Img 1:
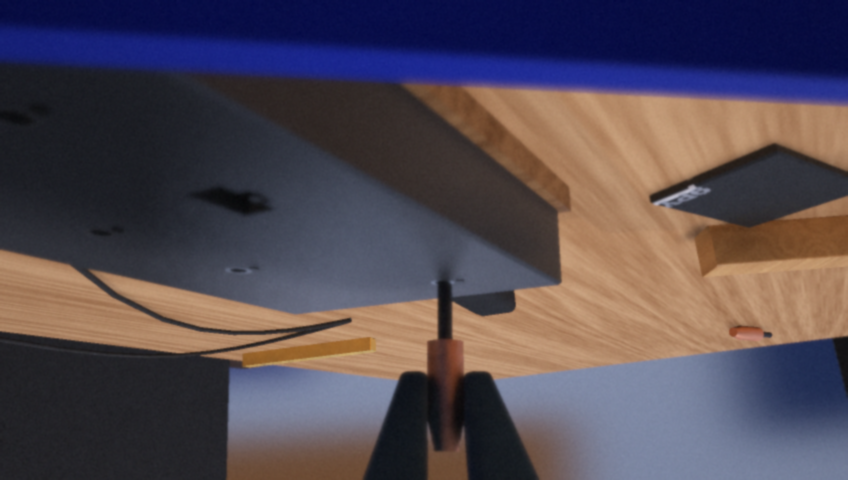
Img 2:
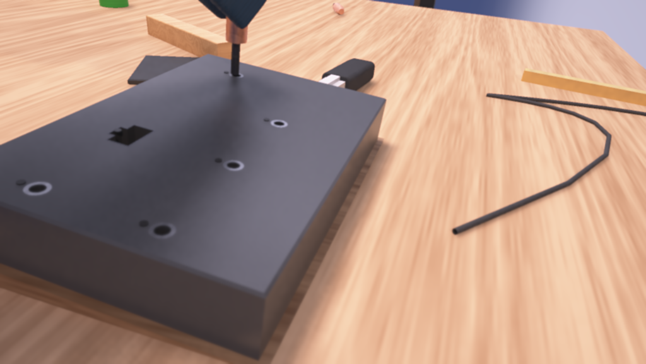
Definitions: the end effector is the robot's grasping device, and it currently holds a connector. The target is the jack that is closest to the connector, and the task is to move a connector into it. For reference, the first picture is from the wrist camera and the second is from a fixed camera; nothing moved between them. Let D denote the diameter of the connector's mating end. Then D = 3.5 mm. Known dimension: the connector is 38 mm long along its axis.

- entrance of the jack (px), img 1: [442, 282]
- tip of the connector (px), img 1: [444, 282]
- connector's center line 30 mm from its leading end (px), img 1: [445, 412]
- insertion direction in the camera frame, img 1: [0.00, -0.96, 0.28]
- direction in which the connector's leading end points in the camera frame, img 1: [0.00, -0.96, 0.28]
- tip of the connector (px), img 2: [234, 74]
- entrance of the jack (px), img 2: [236, 75]
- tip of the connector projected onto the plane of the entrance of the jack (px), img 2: [234, 75]
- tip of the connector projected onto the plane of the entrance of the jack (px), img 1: [444, 281]

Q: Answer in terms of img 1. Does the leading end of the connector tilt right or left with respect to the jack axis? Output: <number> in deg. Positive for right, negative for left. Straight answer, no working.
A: 0
